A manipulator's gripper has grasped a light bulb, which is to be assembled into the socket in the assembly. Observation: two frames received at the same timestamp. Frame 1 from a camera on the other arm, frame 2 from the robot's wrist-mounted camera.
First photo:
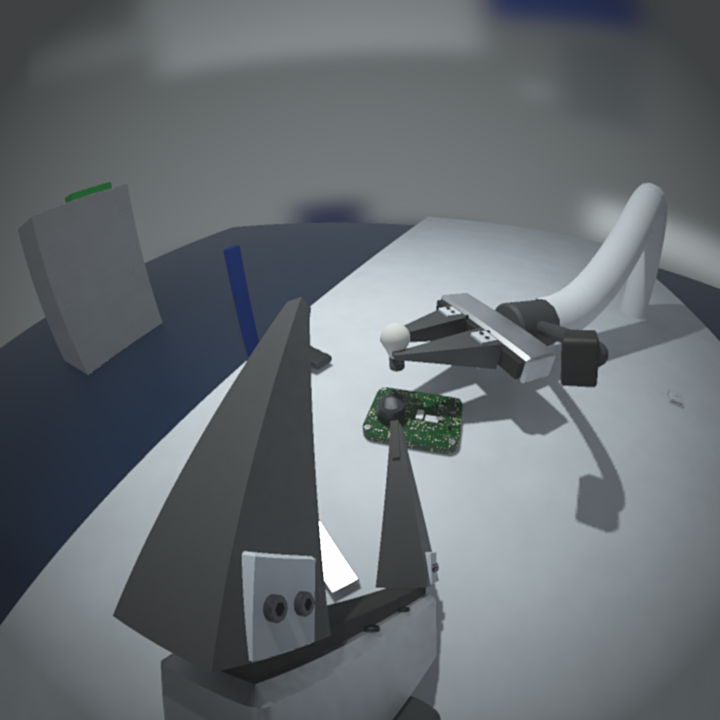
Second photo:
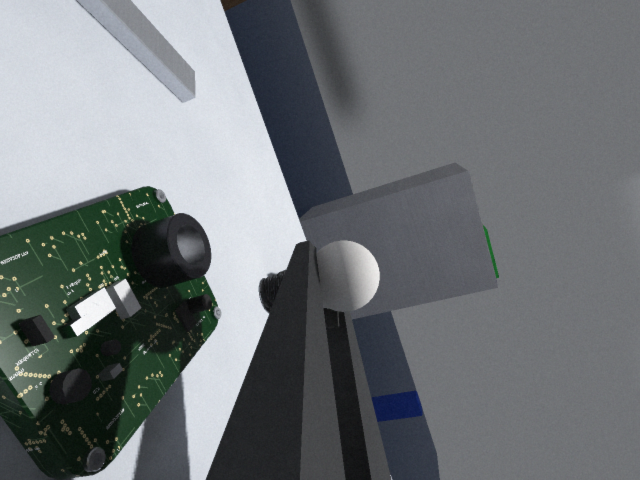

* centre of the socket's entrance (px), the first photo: (391, 403)
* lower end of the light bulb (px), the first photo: (397, 367)
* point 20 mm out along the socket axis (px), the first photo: (391, 384)
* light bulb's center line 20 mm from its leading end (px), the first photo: (395, 347)
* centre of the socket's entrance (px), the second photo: (191, 245)
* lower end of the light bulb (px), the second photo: (266, 296)
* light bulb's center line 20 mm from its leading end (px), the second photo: (318, 282)
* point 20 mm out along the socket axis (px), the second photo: (240, 229)
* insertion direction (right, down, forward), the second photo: [-0.92, 0.26, 0.28]
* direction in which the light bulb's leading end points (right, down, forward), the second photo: [-0.94, 0.27, 0.21]
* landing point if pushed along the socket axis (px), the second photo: (223, 307)
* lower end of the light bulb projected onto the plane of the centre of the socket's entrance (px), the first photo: (396, 384)

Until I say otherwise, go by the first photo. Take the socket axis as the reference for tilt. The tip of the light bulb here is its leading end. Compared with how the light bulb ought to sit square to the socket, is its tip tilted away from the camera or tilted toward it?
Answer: Toward it

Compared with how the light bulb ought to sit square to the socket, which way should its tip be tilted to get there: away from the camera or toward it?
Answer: Away from the camera

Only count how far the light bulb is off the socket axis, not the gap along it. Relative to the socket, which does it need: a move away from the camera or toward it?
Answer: toward

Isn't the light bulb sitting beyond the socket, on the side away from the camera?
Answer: Yes

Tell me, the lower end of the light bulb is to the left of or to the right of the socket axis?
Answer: right
